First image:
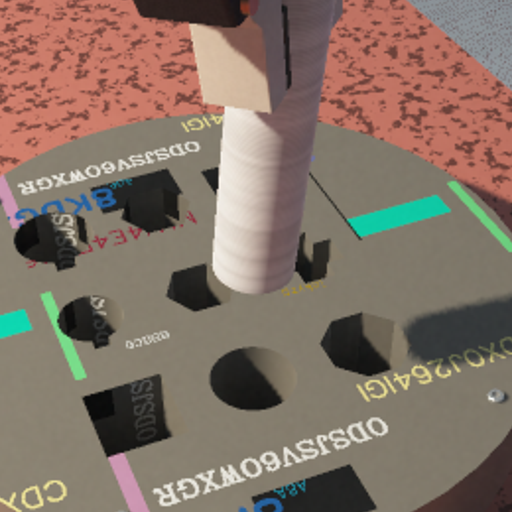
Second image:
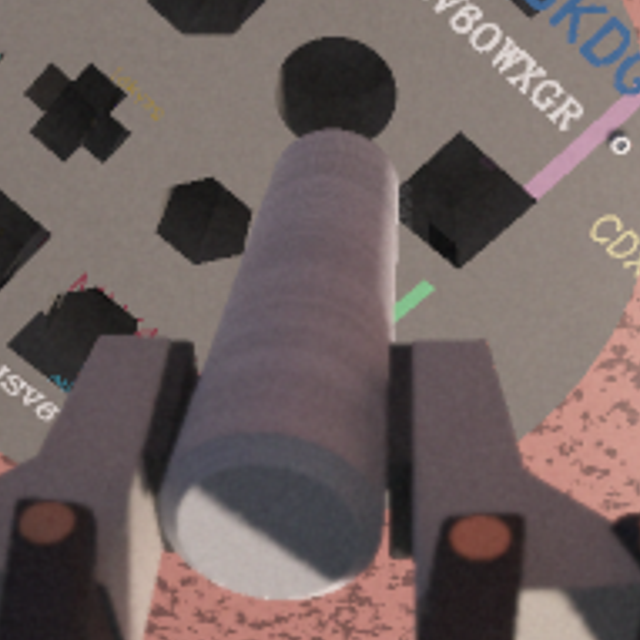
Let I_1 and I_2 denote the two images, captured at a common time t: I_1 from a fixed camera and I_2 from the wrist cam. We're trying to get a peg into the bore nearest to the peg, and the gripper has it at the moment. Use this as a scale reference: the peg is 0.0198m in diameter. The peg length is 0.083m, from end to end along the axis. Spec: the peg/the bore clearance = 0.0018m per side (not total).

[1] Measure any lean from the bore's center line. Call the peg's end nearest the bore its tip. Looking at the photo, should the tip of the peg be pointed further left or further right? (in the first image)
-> It should be pointed further right.

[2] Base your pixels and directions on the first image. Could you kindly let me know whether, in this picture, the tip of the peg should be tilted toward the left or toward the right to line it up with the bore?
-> The tip should be tilted toward the right.

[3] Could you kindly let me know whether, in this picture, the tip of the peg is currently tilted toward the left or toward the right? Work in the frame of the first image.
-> The tip is tilted toward the left.

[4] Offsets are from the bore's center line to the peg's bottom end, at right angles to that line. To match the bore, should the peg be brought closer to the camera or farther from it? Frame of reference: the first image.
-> Farther

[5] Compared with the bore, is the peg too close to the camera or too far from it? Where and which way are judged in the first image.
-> Too close
